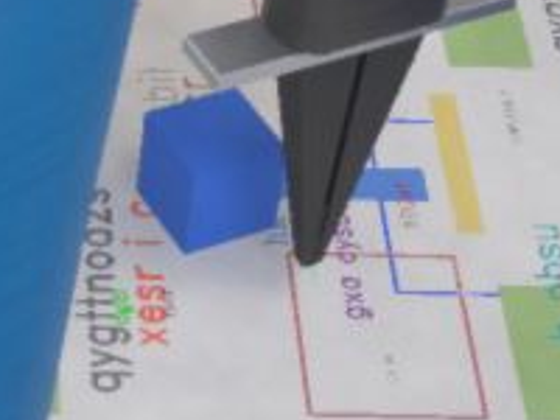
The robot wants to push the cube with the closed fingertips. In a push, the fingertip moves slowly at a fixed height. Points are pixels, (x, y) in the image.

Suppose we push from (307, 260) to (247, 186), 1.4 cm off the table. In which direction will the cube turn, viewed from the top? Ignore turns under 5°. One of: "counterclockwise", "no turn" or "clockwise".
counterclockwise
